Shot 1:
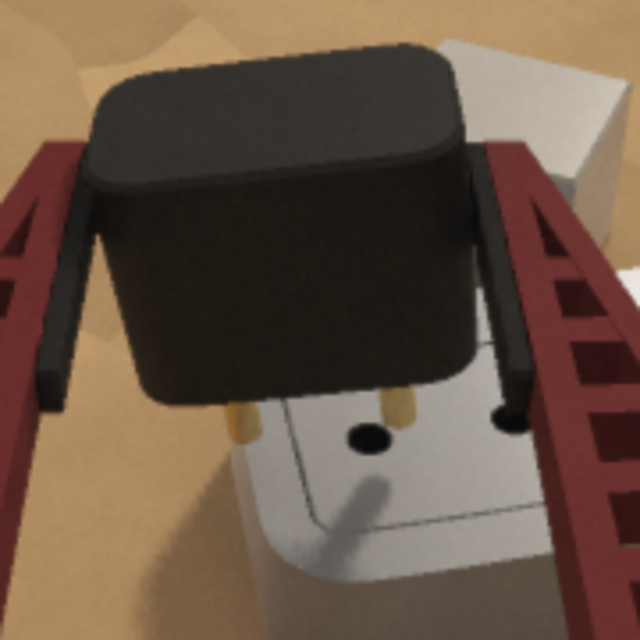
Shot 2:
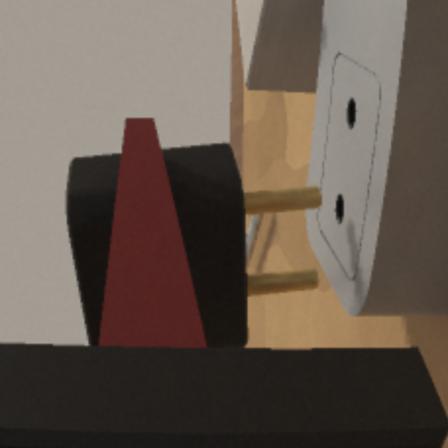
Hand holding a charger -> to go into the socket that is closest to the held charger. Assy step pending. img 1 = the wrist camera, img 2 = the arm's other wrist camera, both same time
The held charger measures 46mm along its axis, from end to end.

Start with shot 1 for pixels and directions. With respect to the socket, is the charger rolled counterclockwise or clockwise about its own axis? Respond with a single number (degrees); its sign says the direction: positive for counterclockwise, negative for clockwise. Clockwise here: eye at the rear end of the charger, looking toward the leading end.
-10
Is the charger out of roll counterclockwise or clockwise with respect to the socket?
Clockwise
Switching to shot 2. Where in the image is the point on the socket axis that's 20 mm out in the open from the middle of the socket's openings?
[242, 158]
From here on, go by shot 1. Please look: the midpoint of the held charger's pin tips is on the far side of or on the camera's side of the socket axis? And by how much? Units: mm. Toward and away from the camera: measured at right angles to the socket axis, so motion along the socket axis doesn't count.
4.7 mm to the camera's side
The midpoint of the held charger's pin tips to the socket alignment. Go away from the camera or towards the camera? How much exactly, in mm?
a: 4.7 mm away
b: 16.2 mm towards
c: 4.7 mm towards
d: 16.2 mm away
a
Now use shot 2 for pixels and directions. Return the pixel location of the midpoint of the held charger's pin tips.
[318, 238]
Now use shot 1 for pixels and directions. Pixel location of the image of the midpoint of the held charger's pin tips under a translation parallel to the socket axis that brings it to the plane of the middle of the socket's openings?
[322, 448]
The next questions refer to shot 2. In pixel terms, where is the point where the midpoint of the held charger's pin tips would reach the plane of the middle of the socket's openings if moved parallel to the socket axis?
[336, 239]
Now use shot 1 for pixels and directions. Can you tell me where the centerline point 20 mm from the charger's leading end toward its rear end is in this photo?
[302, 304]
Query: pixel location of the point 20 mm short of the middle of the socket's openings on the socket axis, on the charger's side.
[454, 307]
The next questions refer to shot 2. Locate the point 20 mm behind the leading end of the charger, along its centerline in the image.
[217, 249]
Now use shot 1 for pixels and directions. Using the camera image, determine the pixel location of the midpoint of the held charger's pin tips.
[322, 427]
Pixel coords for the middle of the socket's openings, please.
[442, 429]
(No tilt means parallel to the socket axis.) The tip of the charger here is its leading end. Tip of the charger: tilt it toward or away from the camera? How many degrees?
Toward, 2°
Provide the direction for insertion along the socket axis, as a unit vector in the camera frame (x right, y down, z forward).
[0.00, 0.85, 0.53]
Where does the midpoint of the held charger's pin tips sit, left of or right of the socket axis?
Left
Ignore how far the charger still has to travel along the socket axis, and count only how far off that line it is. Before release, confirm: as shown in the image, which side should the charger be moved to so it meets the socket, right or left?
Right
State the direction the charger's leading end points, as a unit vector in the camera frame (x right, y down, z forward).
[0.13, 0.83, 0.54]
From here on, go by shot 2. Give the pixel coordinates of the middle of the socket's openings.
[345, 162]
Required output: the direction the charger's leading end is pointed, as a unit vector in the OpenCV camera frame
[0.99, -0.10, -0.04]
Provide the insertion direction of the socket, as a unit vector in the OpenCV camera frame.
[1.00, 0.02, 0.02]
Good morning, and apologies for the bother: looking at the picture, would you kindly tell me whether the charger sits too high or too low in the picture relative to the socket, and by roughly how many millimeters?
Too low, by 14.9 mm
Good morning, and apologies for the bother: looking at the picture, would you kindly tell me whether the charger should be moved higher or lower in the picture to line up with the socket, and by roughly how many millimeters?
Higher, by 14.9 mm
